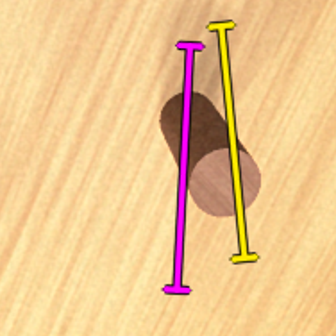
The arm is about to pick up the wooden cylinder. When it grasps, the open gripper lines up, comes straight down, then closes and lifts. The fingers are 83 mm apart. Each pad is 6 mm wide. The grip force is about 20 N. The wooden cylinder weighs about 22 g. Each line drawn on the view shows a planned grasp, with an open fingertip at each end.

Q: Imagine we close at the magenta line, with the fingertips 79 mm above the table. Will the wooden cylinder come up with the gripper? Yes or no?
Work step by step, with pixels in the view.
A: Open fingertips: (190, 45) and (176, 289)
Way in: clear.
The fingers overlap it by 8 mm from their tips.
They only catch its edge, so the first finger pushes it aside.
Answer: No
